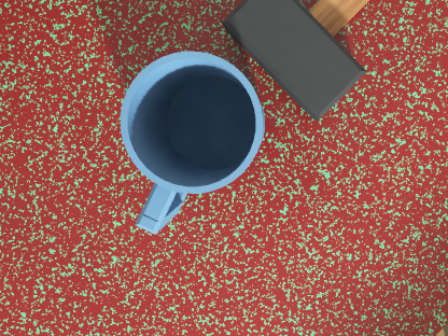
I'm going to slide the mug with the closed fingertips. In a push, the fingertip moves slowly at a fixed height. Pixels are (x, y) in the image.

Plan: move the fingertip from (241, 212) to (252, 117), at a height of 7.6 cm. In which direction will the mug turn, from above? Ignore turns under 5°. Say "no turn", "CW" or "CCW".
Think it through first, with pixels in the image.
In the image, it goes mostly up.
The center of mass is at (201, 133). Projected to the push's height, it's at (194, 134).
The push's line passes right of the center of mass.
Pushing up, right of the center of mass, turns it counterclockwise.
Answer: CCW
